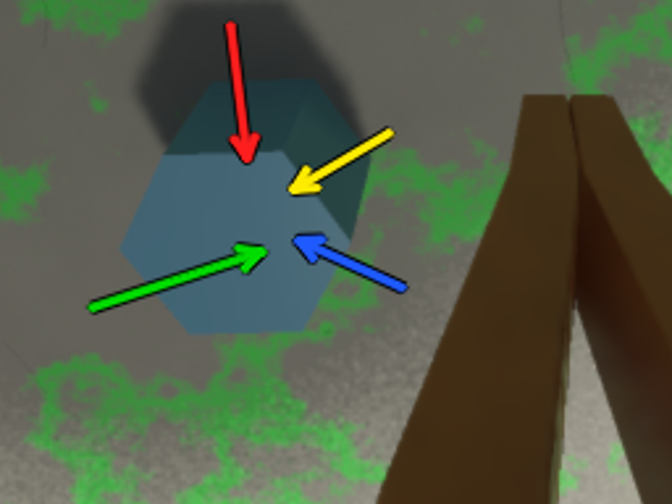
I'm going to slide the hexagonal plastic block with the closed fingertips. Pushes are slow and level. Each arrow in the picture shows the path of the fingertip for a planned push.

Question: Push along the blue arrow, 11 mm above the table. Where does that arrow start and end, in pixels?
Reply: From [402, 287] to [298, 240]

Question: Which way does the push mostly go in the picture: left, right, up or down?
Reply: left

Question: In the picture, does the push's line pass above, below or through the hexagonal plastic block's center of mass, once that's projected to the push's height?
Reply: Below it

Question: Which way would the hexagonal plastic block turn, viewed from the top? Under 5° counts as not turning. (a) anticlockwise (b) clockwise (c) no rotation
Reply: b
